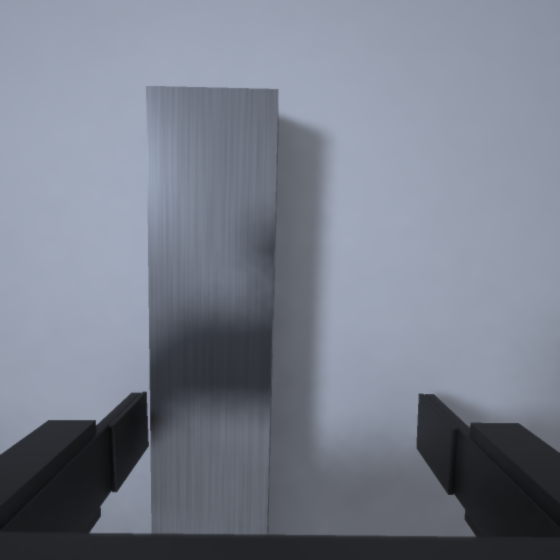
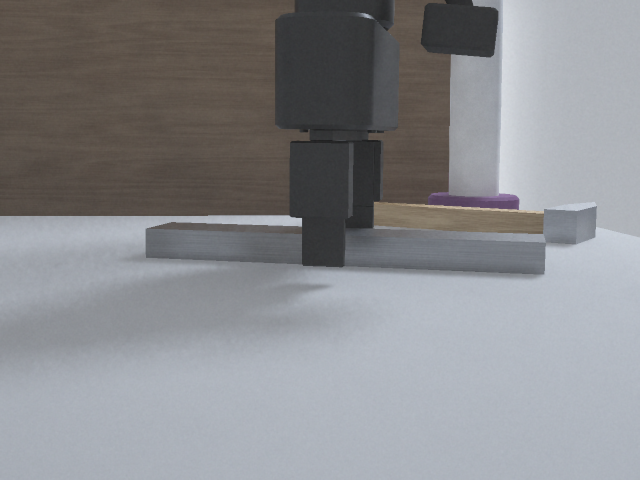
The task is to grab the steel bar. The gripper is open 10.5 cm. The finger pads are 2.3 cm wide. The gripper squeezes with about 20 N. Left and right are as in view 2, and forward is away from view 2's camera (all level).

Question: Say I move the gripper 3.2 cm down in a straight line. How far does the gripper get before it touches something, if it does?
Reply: About 1.0 cm
